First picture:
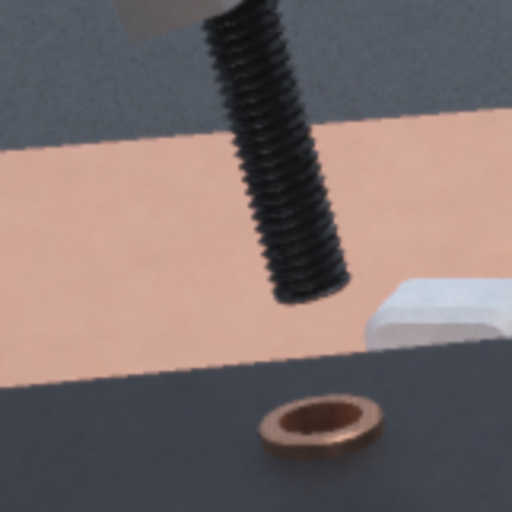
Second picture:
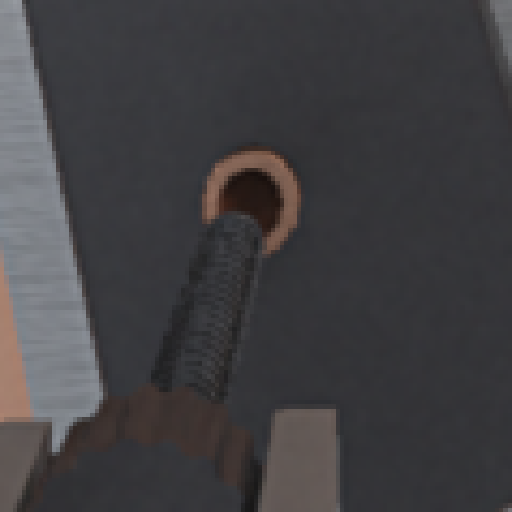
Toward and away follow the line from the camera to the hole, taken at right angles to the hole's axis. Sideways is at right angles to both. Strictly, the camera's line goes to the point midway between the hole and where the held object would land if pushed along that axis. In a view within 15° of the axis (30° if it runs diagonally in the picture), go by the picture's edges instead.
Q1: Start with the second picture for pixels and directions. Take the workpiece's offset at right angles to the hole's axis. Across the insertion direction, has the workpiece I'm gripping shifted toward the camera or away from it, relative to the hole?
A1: It has shifted toward the camera.
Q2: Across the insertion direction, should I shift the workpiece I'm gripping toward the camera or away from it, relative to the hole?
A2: I should shift it away from the camera.
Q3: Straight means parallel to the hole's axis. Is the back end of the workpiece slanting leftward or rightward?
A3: It slants rightward.
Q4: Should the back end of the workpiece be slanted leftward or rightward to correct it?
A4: It should be slanted leftward.
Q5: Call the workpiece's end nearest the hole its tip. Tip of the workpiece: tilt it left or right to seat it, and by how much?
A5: Right by 4.6°
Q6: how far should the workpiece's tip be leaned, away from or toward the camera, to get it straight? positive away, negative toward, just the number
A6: +7.3°
